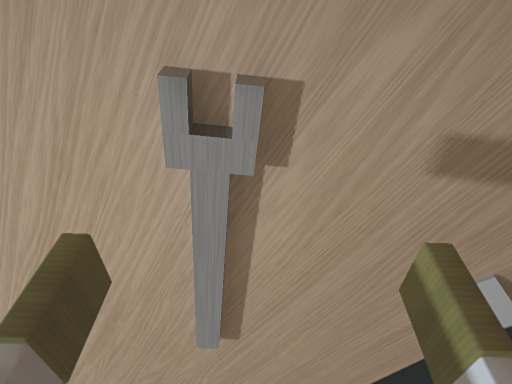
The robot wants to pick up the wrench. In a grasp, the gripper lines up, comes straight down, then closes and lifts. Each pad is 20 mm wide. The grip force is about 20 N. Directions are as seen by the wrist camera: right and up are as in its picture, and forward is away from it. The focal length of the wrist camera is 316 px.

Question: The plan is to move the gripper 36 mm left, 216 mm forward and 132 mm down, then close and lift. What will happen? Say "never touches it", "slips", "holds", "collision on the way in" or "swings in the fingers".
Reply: never touches it

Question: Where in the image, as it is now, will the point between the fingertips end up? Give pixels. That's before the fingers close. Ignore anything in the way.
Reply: [218, 349]
